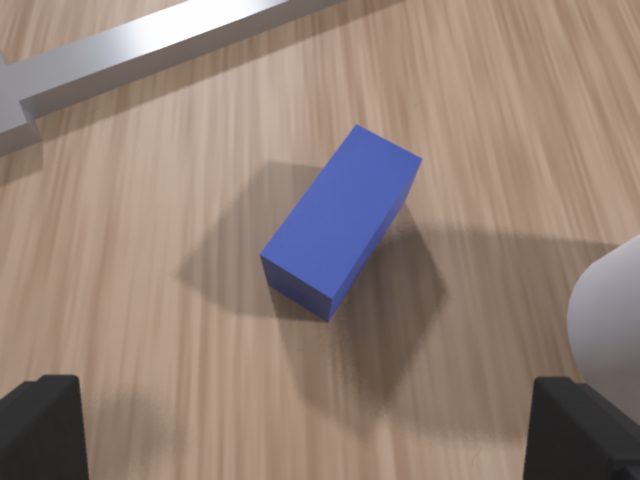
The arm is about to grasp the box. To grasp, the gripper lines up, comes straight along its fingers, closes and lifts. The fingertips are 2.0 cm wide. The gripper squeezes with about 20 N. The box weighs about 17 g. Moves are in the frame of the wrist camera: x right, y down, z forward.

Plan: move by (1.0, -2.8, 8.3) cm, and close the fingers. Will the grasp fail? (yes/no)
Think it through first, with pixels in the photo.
Open fingertips: (228, 259) and (452, 261)
Their height above the table: 2.6 cm
Way in: clear.
The fingers overlap it by 1.7 cm from their tips.
Width at the pads: 3.8 cm
Once gripped, the pads press on it about 5° from head-on.
Weight: about 17 g
Center of mass: (342, 224)
The pads can hold that.
Answer: no

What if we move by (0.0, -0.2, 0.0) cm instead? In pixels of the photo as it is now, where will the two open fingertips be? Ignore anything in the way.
(85, 417) and (526, 417)

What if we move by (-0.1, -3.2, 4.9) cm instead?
(168, 250) and (449, 253)

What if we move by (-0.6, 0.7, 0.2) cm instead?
(61, 463) and (491, 463)

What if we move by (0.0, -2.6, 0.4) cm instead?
(95, 285) and (518, 288)

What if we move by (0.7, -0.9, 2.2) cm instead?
(162, 350) and (514, 352)

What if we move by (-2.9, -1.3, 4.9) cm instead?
(71, 317) and (352, 319)
